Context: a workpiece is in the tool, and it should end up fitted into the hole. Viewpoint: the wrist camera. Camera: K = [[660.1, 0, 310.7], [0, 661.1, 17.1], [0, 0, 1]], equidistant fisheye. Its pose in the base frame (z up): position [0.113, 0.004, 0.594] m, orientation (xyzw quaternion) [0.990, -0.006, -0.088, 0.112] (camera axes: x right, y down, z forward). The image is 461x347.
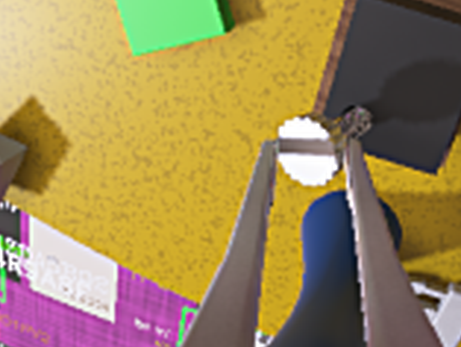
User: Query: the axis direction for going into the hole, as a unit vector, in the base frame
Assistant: [0.00, 0.00, -1.00]
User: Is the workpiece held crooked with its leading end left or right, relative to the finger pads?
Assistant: right
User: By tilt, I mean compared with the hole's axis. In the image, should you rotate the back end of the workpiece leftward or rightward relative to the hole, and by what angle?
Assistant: Rightward, 22.3°
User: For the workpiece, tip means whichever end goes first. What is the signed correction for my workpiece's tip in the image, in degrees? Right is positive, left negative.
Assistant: -22.3°
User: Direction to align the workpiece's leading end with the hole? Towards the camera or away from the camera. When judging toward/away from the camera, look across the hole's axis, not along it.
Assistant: away
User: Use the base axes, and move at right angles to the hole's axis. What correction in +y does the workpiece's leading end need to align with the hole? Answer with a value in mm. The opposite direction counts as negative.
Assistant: -1.4
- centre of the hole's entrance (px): [356, 119]
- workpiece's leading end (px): [360, 118]
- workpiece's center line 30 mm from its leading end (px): [307, 151]
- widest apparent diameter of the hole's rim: 30 px
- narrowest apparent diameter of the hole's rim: 28 px
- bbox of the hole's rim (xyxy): [341, 105, 371, 133]
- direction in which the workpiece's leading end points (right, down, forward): [0.54, -0.17, 0.83]
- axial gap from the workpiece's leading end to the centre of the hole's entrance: 2.8 mm
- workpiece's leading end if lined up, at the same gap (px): [355, 123]
